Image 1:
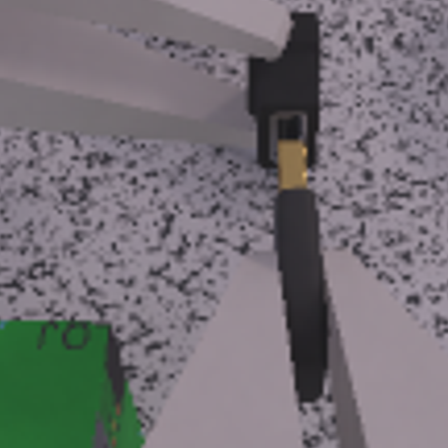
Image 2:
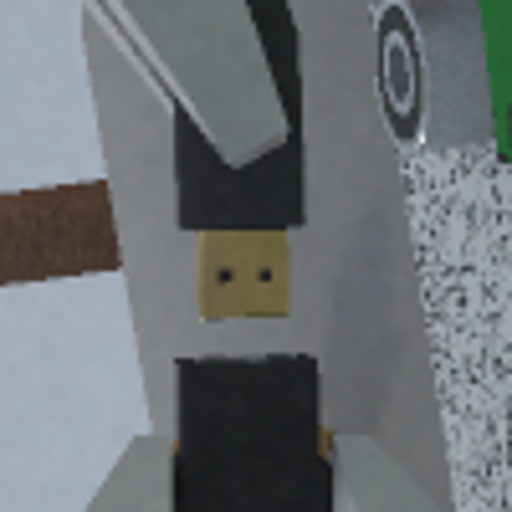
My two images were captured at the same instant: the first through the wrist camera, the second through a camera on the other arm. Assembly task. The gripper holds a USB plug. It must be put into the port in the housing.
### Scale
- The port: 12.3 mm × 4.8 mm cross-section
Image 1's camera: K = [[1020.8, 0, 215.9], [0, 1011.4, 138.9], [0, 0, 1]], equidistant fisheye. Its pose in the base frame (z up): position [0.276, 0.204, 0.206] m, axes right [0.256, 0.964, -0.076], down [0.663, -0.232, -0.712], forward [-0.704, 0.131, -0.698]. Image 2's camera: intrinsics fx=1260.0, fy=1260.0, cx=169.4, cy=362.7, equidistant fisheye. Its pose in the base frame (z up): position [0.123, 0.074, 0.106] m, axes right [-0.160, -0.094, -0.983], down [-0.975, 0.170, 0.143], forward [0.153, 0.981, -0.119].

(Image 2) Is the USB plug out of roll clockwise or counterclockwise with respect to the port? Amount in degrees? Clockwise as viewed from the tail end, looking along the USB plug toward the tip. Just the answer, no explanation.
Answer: 0°
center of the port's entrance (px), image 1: (288, 137)
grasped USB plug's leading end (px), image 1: (290, 161)
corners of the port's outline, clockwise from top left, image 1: (275, 116), (302, 115), (300, 158), (274, 159)
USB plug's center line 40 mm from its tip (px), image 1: (304, 359)
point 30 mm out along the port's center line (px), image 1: (298, 276)
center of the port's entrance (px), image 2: (245, 358)
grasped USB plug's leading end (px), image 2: (244, 317)
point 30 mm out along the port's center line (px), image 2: (238, 138)
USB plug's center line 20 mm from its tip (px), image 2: (239, 170)
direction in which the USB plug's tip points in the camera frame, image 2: [0.03, 1.00, 0.08]
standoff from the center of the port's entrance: 6 mm
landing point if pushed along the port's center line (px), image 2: (245, 358)
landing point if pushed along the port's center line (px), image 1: (288, 137)
